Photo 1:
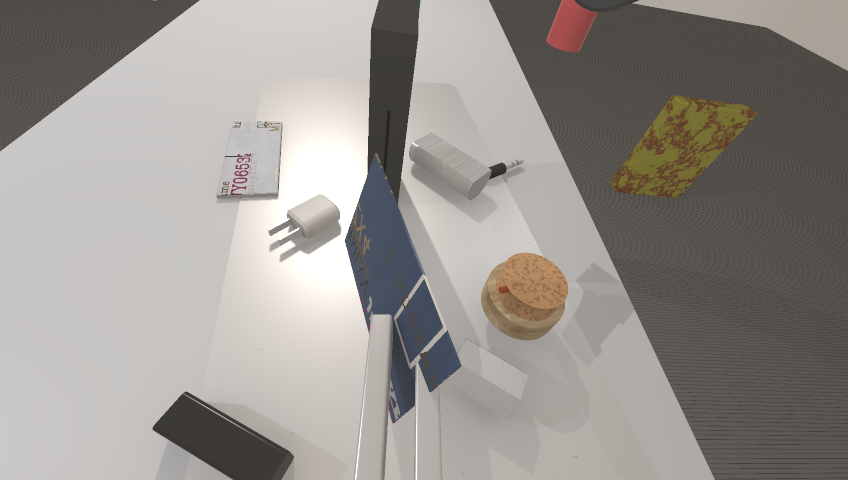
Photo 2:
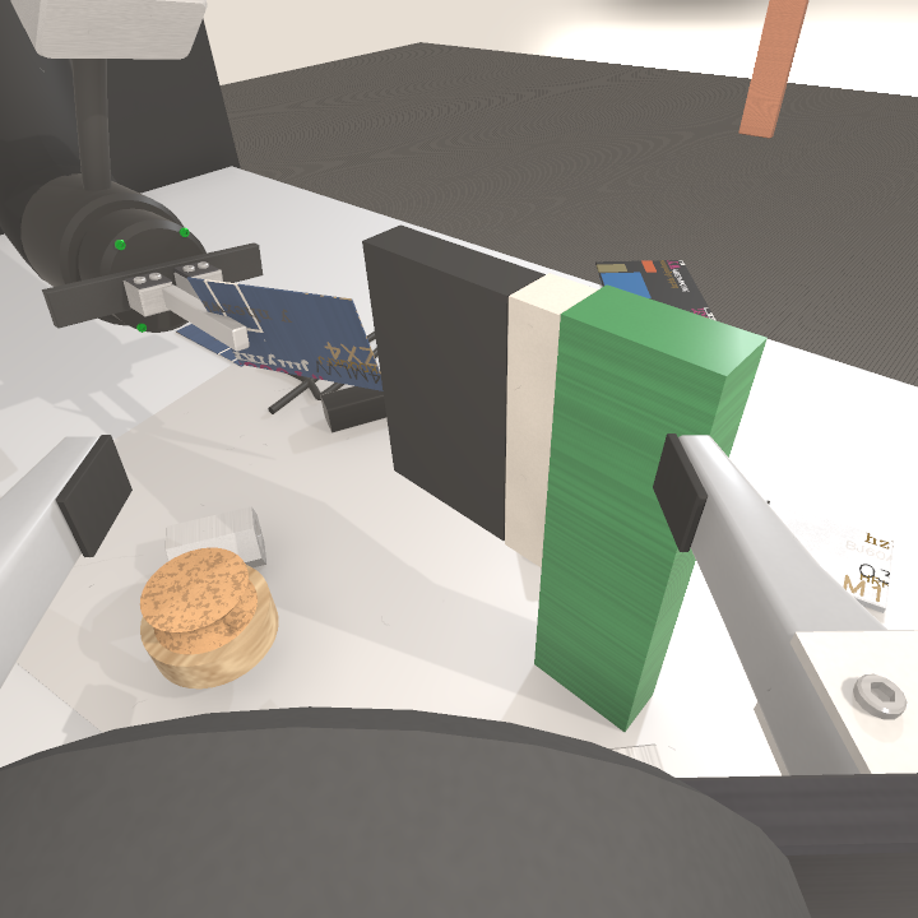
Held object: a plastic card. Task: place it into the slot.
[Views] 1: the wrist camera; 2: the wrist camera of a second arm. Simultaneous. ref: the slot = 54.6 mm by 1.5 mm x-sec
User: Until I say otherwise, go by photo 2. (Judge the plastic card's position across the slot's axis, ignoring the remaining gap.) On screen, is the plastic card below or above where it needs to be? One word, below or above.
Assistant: above

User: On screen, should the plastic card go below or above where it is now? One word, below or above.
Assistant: below

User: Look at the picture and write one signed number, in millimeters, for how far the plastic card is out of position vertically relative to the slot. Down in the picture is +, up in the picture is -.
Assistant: -5.3 mm

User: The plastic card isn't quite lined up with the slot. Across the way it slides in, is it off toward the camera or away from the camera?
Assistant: away

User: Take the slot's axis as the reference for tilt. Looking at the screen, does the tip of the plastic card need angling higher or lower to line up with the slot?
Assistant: Lower

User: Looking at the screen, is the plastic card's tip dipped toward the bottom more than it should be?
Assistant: No

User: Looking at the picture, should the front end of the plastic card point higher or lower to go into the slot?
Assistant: lower

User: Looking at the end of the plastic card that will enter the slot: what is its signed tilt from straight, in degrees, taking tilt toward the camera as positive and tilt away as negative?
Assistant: -12°
